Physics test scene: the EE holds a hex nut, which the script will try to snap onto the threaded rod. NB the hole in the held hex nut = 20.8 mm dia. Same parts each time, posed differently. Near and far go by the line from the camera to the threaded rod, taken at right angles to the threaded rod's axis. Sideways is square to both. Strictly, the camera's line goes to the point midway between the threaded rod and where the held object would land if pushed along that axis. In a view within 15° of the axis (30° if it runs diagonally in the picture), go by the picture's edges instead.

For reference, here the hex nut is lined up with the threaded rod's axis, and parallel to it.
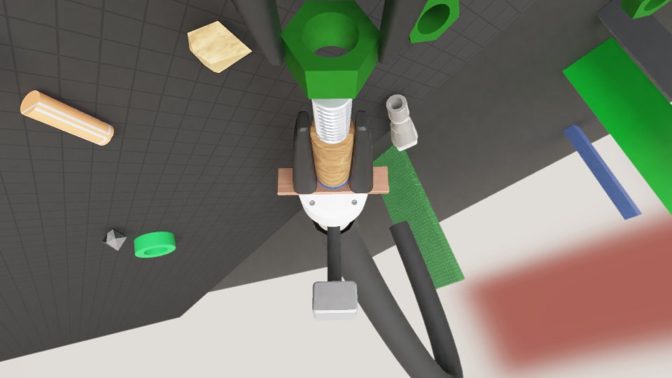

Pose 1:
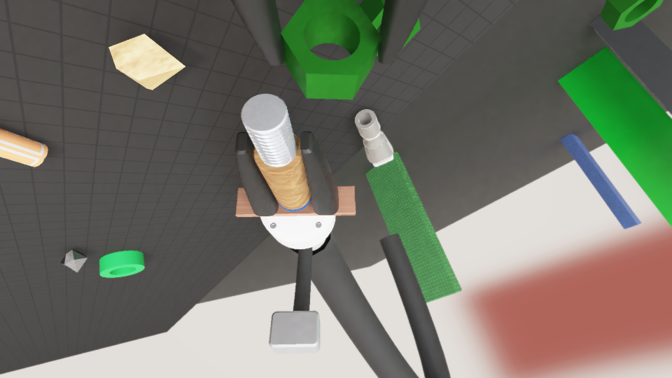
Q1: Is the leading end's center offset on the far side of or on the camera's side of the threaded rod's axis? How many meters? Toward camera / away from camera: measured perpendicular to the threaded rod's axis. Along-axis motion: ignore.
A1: Far side, 0.0129 m
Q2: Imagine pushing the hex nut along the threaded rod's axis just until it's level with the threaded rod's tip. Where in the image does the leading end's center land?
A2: (329, 75)

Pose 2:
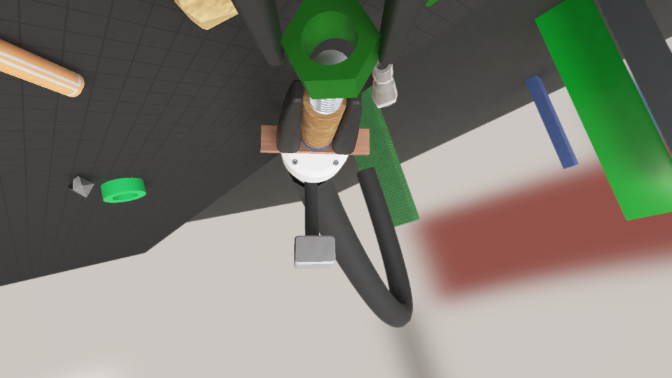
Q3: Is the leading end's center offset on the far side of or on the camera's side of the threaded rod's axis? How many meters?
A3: Camera's side, 0.0055 m
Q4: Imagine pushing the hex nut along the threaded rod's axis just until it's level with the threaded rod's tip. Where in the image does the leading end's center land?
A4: (330, 79)

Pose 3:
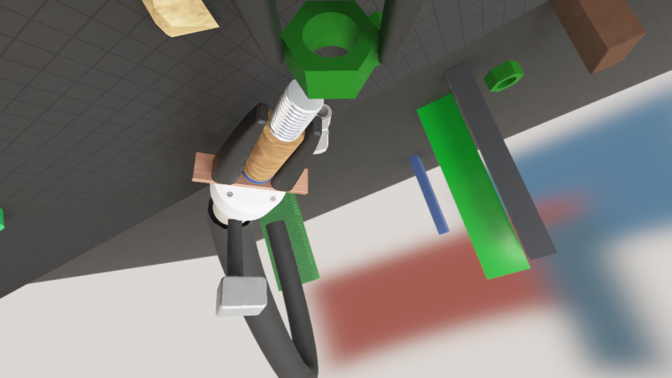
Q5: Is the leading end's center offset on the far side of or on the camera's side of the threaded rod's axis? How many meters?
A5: Camera's side, 0.0017 m
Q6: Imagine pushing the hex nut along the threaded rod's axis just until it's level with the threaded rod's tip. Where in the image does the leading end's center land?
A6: (308, 99)

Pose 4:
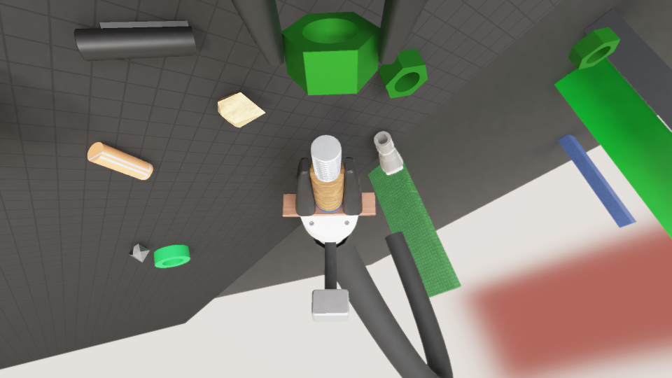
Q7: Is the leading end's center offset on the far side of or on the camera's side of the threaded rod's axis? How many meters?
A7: Camera's side, 0.0026 m
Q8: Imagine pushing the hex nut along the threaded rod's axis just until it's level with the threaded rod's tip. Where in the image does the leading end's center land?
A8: (333, 151)

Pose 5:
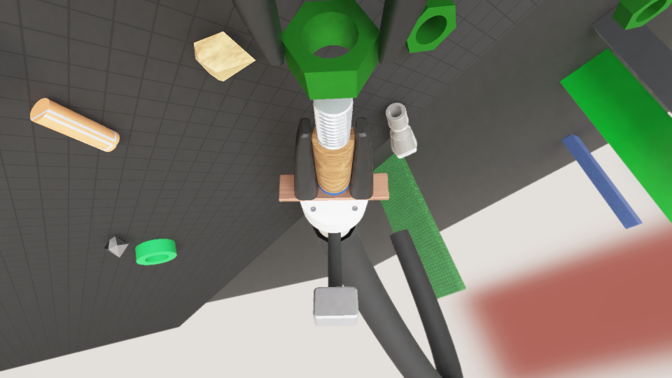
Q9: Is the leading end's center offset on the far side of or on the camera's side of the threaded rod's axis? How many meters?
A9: Camera's side, 0.0002 m
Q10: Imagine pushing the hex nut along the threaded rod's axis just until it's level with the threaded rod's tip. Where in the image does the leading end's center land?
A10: (333, 98)

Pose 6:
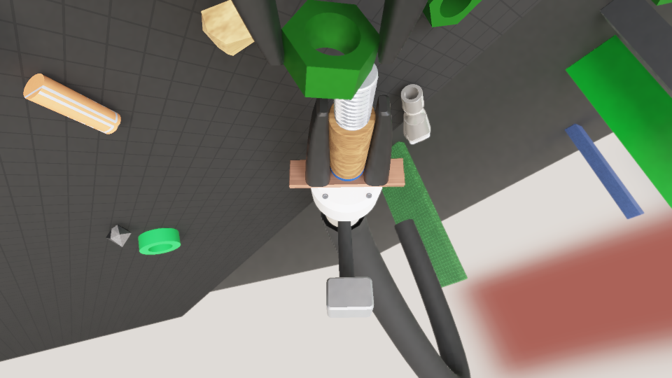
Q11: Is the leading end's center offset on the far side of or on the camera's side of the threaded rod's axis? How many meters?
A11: Camera's side, 0.0034 m
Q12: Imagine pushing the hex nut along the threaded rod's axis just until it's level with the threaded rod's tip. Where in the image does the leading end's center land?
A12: (328, 77)

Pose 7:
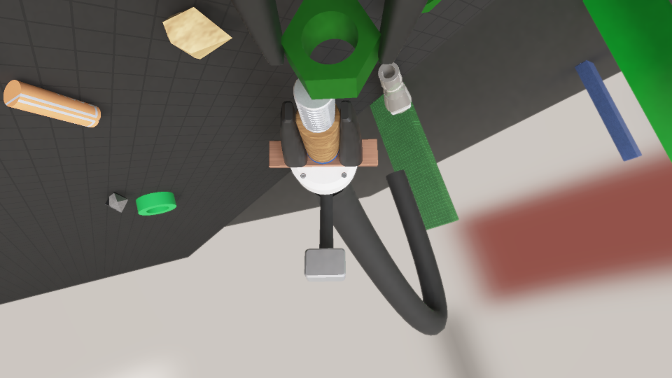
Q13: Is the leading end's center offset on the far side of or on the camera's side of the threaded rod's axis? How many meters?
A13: Far side, 0.0039 m
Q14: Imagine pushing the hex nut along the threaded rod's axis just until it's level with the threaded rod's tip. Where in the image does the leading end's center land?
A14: (333, 80)
